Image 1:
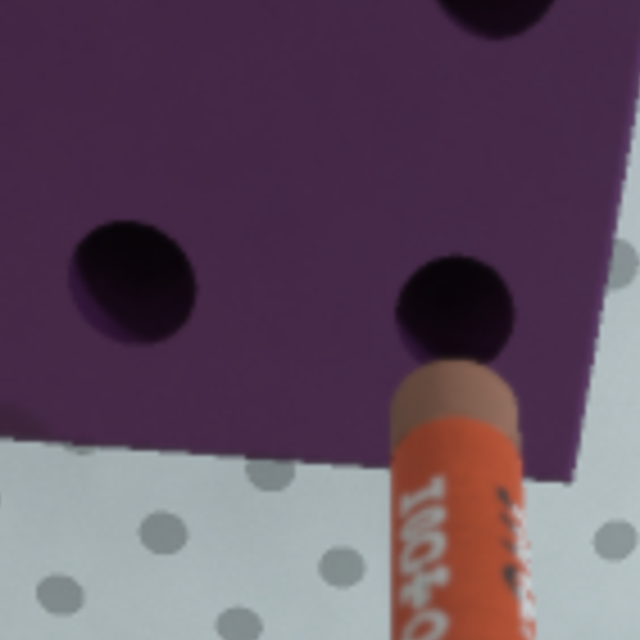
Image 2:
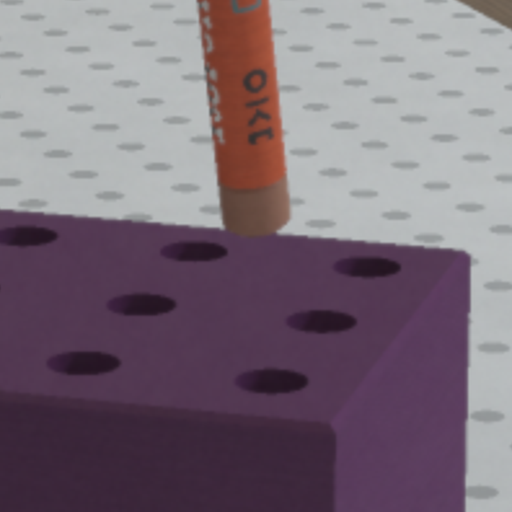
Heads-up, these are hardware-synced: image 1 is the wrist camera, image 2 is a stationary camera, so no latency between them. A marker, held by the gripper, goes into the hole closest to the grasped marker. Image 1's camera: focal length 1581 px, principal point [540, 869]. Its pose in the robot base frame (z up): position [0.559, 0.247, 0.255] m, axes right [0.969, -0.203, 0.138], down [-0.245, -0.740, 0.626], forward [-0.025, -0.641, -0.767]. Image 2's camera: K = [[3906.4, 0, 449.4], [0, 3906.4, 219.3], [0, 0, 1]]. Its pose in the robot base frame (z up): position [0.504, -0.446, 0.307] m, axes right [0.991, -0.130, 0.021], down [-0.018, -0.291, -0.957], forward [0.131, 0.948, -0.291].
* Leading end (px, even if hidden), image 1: [453, 409]
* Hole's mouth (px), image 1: [455, 316]
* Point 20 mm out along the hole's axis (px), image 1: [475, 388]
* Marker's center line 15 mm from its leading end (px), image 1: [457, 509]
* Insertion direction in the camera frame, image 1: [-0.14, -0.63, 0.77]
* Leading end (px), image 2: [257, 223]
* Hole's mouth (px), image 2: [271, 381]
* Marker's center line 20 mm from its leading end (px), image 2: [245, 118]
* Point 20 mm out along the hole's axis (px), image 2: [272, 270]
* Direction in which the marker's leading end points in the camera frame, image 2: [0.07, 0.88, 0.47]
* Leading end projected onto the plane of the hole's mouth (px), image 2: [256, 378]
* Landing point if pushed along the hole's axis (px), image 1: [428, 305]
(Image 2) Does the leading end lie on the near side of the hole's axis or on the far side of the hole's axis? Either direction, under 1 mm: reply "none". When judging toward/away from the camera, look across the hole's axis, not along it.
Far side
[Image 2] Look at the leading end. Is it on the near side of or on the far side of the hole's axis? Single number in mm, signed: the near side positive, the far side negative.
-1.6
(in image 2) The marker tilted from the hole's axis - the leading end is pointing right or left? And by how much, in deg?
6 degrees right
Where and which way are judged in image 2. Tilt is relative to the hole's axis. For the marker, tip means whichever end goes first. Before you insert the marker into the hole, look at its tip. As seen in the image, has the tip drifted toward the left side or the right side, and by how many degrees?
The right side, 6 degrees
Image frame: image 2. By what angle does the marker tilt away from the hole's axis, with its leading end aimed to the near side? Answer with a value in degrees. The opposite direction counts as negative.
-11
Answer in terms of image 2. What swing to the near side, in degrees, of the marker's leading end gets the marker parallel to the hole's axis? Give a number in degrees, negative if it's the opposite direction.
11
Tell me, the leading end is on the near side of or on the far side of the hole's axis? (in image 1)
Near side
